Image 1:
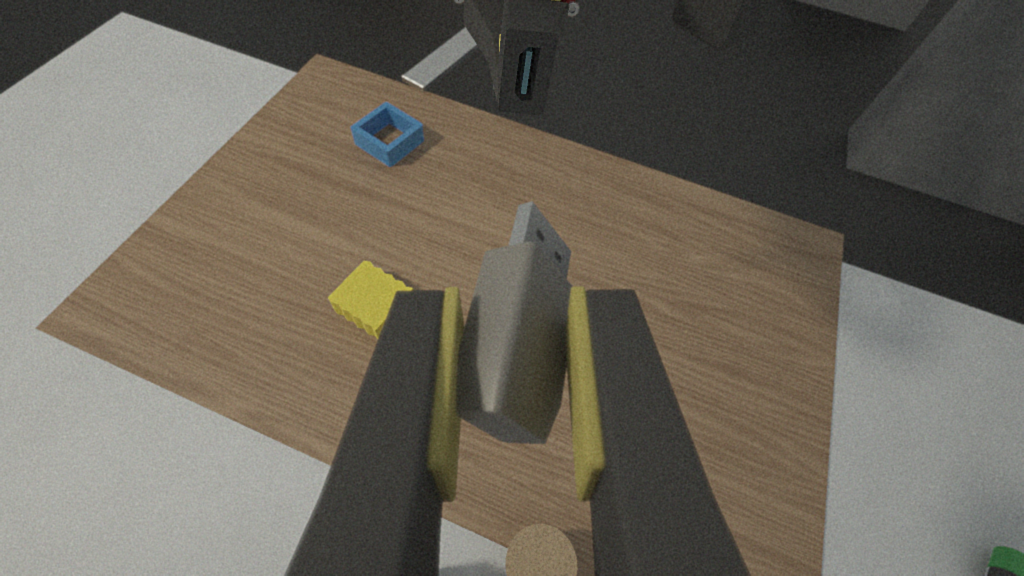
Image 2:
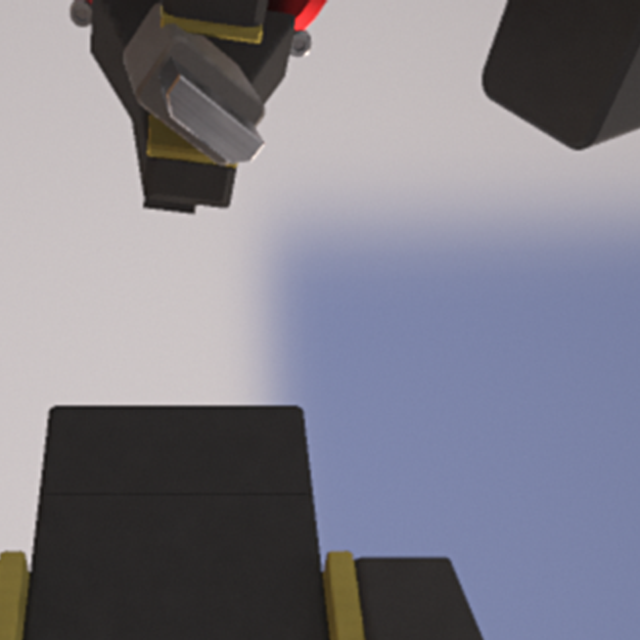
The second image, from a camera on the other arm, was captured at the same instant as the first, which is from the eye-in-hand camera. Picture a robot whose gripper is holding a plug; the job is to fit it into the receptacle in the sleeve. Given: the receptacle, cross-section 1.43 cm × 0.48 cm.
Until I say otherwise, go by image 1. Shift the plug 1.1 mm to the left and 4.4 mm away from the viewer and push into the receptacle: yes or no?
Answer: No. Swing the plug's back end 12 degrees to the right and 5 degrees toward the viewer, pivoting on its tip. Turn it 38 degrees clockwise, as seen from its back end. Then make that move, and slide it straight in.
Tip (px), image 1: x=542, y=229
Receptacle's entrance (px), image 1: x=526, y=75
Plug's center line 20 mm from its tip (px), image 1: x=520, y=331
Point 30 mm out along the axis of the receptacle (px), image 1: x=531, y=151
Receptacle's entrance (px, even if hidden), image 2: x=176, y=456
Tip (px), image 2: x=212, y=126
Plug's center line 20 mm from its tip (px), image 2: x=190, y=81
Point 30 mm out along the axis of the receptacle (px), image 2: x=176, y=256
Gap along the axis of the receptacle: 57.1 mm
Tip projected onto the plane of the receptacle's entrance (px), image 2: x=227, y=454
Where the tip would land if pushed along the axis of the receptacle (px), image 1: x=530, y=57
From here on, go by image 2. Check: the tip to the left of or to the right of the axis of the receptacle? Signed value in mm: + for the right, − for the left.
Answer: 4.6
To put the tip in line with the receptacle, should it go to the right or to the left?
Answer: Left
